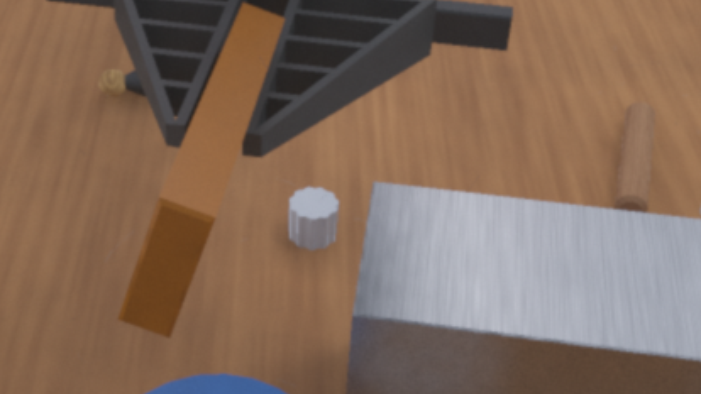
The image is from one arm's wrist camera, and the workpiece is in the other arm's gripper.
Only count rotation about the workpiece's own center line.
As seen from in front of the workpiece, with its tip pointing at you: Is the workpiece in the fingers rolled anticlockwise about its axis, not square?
no
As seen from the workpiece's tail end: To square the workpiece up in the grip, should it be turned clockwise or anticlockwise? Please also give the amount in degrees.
clockwise, 17 degrees
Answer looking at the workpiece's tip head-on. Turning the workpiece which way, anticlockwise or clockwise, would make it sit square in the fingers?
anticlockwise
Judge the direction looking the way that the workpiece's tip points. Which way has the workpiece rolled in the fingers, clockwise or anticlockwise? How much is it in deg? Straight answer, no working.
anticlockwise, 17 degrees
